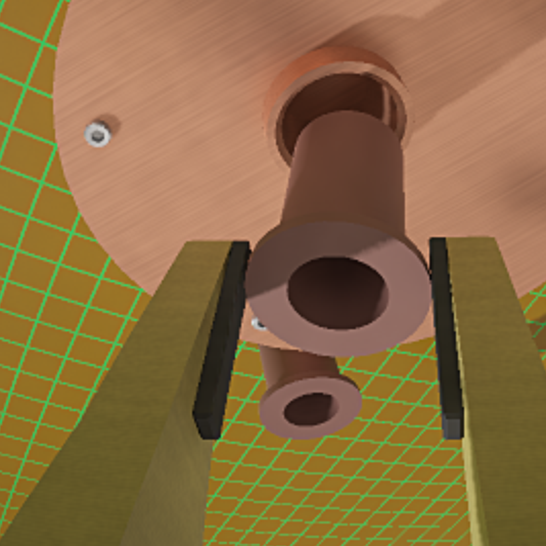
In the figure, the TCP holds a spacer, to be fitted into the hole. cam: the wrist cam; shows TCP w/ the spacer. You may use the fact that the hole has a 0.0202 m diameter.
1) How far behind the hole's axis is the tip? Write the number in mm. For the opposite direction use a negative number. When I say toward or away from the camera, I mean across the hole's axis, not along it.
3
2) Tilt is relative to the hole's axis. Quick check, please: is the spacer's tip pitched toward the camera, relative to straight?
No
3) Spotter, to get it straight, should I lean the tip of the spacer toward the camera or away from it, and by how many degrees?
Toward the camera, 7°
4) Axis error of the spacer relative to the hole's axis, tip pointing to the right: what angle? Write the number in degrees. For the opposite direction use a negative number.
14
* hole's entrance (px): [341, 129]
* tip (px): [348, 158]
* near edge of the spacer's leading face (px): [332, 112]
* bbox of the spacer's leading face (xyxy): [294, 110, 403, 202]
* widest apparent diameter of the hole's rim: 119 px
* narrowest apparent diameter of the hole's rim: 98 px
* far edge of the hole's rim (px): [358, 173]
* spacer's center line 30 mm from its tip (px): [338, 280]
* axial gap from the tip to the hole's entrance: 5 mm
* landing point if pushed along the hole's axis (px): [342, 142]
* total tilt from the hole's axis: 16°
